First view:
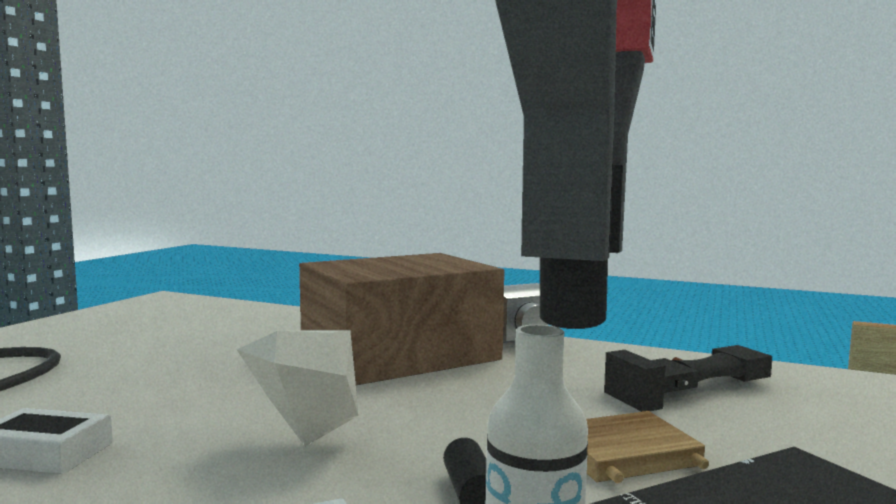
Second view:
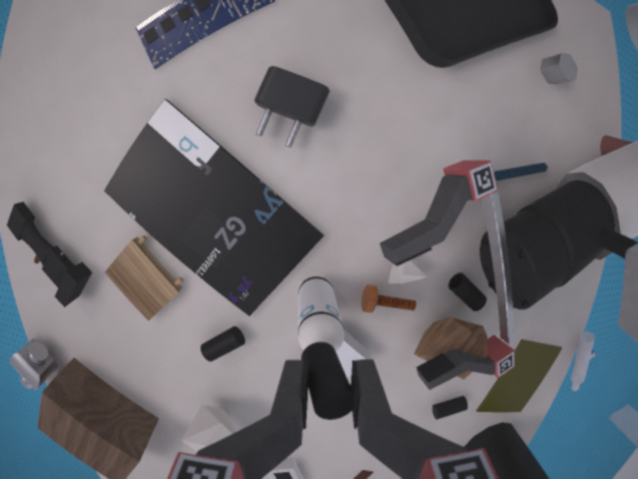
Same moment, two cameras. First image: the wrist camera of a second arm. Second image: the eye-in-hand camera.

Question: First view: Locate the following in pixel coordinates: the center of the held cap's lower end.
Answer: [572, 317]

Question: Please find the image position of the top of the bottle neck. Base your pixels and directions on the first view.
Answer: [540, 330]

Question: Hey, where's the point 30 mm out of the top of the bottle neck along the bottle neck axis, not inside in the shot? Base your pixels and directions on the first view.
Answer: [543, 204]

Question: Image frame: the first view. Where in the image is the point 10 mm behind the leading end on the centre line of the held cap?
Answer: [573, 277]

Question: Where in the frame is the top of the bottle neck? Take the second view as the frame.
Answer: [324, 364]

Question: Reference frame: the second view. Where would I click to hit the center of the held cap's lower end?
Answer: [318, 355]

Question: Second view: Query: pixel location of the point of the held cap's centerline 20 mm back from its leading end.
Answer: [328, 384]

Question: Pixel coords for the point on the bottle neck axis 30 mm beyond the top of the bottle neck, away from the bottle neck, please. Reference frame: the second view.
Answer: [330, 409]

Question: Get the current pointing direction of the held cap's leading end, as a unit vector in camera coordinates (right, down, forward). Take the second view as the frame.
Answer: [-0.19, -0.25, 0.95]

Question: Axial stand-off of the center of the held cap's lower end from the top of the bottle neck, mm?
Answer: 3.1 mm

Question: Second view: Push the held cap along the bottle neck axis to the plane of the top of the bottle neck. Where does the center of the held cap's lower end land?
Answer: [318, 352]

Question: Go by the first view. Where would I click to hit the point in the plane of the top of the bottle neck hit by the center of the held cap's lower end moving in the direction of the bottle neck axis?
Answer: [572, 330]

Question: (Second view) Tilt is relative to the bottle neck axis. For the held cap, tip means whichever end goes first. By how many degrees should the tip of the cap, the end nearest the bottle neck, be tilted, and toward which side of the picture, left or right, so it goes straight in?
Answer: 7.3° to the right

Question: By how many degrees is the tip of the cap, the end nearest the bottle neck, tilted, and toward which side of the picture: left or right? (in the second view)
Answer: 7.3° to the left

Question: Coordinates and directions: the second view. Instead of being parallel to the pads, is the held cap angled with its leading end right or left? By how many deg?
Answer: 11.3° left

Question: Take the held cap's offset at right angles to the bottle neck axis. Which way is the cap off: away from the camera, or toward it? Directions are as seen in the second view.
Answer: toward

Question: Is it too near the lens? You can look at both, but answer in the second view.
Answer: Yes

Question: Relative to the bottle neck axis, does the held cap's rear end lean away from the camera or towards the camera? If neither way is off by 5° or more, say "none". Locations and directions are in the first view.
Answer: Towards

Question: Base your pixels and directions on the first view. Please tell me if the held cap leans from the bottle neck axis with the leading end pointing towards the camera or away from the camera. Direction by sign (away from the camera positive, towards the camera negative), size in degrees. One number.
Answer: 7.2
